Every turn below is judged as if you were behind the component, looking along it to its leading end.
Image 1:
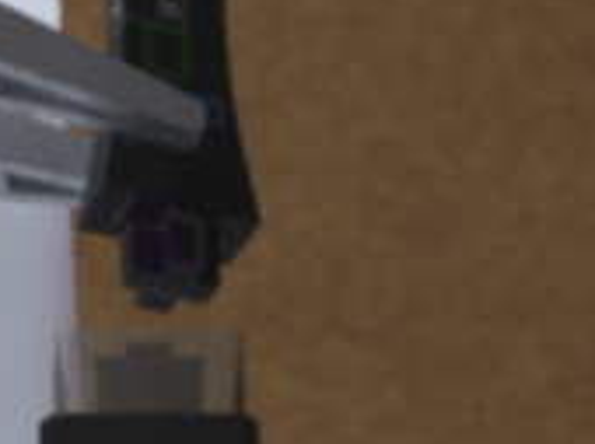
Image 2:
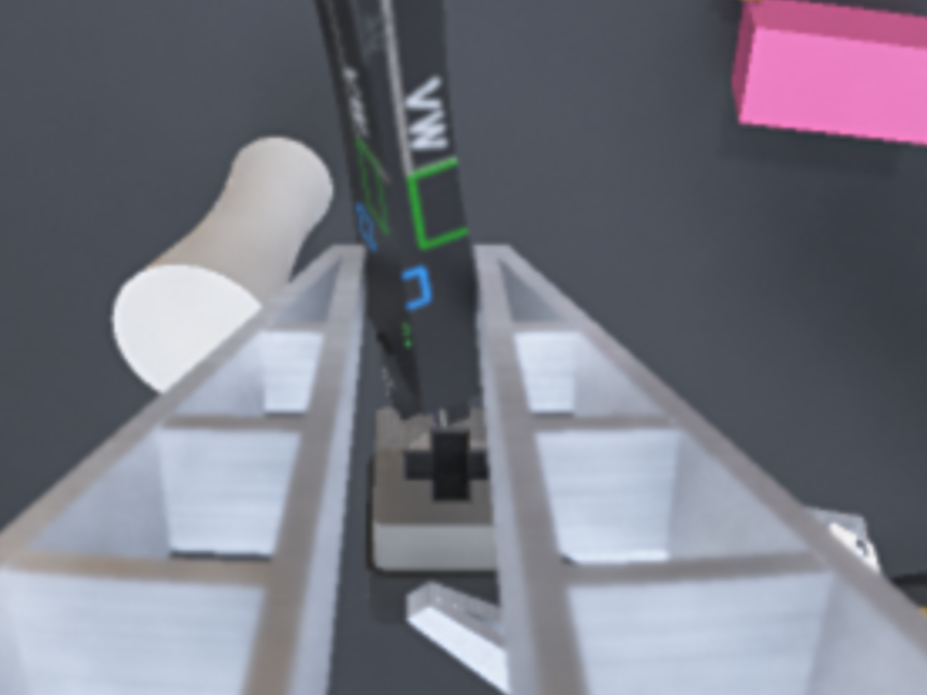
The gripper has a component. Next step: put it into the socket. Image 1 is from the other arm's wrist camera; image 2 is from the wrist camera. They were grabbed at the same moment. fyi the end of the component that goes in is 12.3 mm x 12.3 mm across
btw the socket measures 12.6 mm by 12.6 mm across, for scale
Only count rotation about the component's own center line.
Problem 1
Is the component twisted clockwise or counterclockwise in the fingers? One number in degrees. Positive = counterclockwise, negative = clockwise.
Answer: 23
